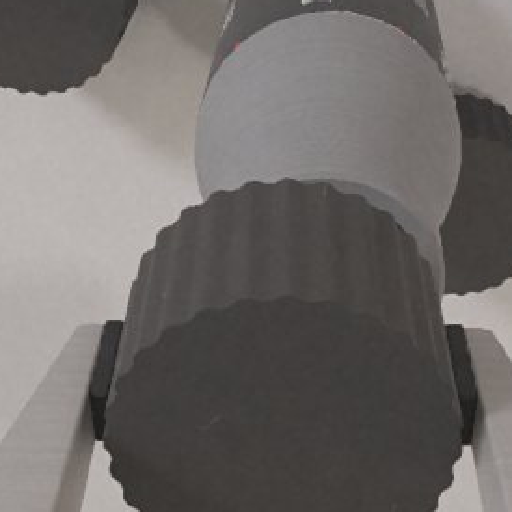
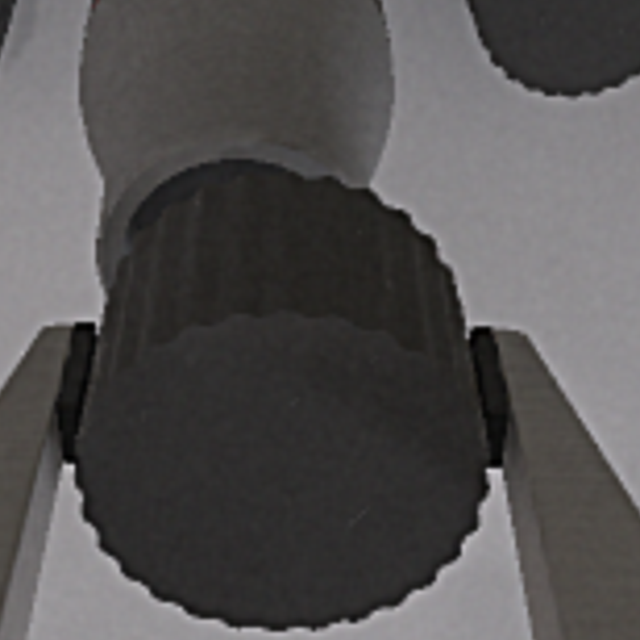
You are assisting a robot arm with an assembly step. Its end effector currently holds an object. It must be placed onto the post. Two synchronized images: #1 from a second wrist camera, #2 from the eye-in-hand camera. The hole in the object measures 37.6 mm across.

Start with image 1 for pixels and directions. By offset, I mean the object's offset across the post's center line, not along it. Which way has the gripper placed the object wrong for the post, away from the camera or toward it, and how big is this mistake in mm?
Toward the camera, 1.7 mm.

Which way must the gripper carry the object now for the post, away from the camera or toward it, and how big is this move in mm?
Away from the camera, 1.7 mm.

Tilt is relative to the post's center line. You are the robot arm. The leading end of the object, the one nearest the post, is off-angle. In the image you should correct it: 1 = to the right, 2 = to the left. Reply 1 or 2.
1

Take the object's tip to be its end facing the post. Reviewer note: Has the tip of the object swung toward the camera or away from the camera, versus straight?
The tip has swung 2° toward the camera.

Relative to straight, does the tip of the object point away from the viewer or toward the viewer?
toward
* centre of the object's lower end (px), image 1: (284, 319)
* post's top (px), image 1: (323, 285)
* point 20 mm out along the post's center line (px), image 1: (321, 359)
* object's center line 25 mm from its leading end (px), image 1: (282, 431)
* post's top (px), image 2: (237, 263)
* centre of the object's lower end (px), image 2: (283, 333)
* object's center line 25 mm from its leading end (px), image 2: (281, 466)
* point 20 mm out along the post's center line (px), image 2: (238, 358)
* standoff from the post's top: 12.8 mm
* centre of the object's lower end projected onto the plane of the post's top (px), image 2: (280, 274)
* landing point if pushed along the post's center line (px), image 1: (287, 274)
